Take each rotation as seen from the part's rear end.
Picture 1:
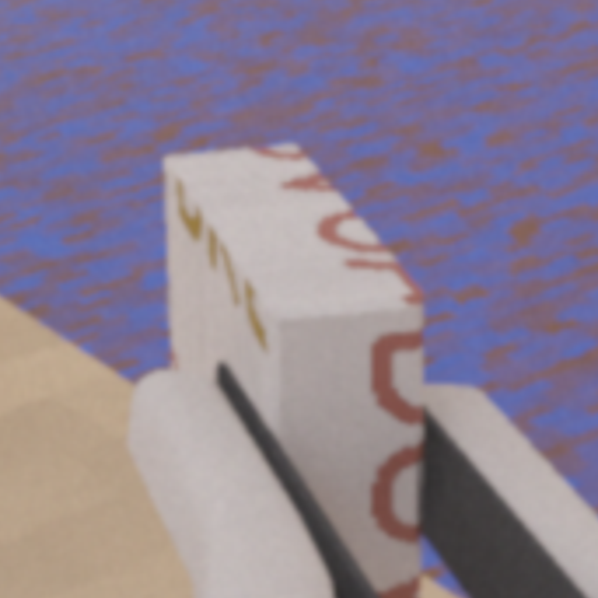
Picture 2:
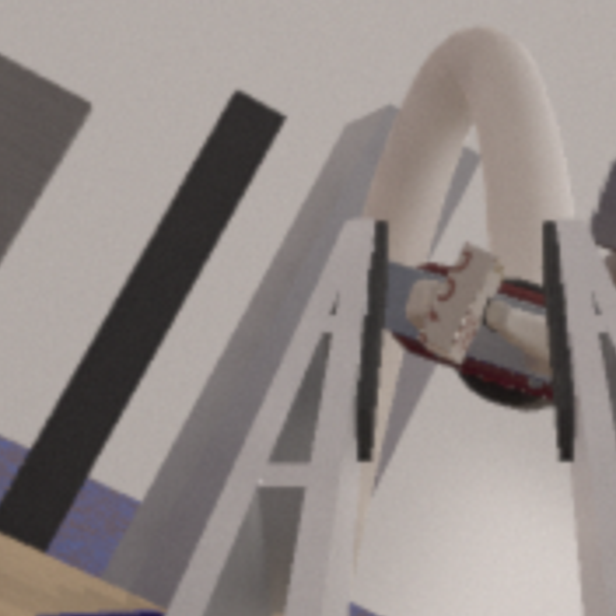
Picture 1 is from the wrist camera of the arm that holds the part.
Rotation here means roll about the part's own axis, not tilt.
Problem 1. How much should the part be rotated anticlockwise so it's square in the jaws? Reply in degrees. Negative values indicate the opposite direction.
-9

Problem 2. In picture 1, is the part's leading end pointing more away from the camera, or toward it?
Away
